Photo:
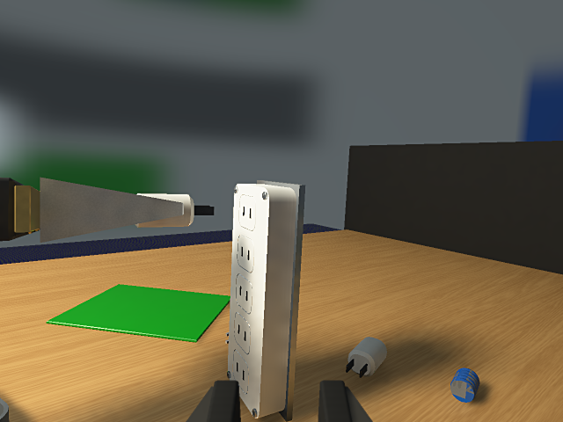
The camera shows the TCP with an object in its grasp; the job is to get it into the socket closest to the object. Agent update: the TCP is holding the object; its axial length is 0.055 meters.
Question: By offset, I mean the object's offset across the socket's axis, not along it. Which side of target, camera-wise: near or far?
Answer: Far.
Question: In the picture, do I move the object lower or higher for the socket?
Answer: Move it lower in the picture.
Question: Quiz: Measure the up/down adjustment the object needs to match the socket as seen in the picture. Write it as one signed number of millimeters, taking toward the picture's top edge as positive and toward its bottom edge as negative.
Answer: -2 mm
